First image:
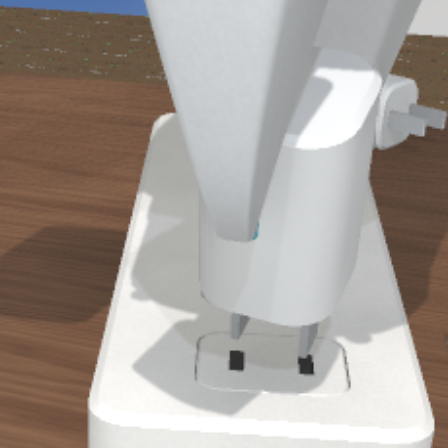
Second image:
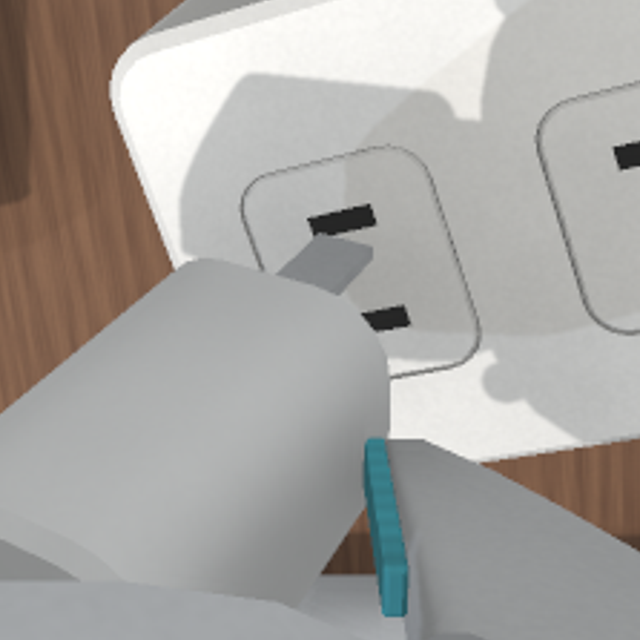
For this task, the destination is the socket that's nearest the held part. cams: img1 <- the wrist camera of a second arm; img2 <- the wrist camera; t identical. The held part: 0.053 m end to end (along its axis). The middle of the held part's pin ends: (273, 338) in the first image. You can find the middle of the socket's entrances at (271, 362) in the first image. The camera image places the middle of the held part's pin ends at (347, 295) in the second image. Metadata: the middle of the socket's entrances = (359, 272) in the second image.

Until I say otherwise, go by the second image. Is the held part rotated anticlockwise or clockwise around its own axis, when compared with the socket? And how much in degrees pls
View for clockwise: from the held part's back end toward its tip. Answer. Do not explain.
Clockwise, 19°
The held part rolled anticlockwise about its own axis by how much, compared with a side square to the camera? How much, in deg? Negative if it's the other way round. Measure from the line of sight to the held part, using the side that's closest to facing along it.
35
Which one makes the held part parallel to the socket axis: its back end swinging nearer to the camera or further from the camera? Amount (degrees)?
Nearer, 8°
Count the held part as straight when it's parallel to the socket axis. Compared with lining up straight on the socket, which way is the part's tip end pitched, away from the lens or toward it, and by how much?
Toward the lens, 8°
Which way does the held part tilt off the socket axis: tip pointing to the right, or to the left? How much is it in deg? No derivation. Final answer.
Right, 16°
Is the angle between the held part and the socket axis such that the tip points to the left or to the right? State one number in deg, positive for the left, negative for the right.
-16
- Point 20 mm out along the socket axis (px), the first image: (280, 263)
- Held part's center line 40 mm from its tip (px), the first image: (286, 158)
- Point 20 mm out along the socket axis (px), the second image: (330, 367)
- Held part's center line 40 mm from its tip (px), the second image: (126, 537)
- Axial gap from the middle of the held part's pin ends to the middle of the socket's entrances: 5 mm
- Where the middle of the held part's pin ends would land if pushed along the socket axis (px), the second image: (354, 272)
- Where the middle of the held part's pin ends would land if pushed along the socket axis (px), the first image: (270, 363)
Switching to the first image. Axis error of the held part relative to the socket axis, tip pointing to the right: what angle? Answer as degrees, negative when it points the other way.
1
